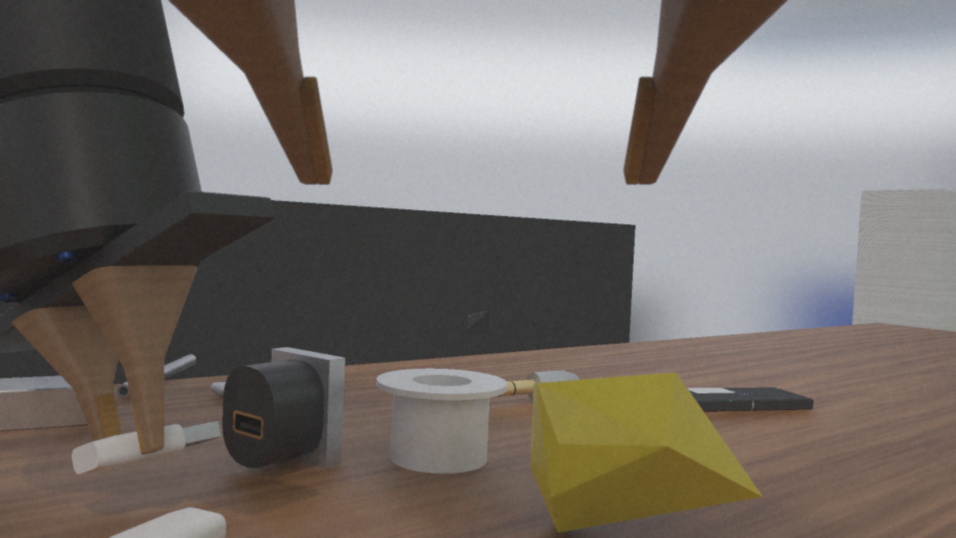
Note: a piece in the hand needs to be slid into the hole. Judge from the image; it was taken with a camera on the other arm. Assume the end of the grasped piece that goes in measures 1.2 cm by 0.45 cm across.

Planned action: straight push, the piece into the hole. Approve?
Not yet. Twist the piece 22° clockwise, as seen from its tail end. Then push it straight in.
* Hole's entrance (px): (248, 424)
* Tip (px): (208, 432)
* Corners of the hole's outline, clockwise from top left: (235, 412), (261, 419), (261, 436), (234, 429)
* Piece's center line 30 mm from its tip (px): (108, 453)
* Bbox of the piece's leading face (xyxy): [195, 420, 221, 444]
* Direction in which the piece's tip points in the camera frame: [0.59, -0.01, 0.81]
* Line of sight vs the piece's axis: 56°
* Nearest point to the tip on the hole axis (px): (208, 432)
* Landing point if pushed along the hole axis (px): (248, 424)
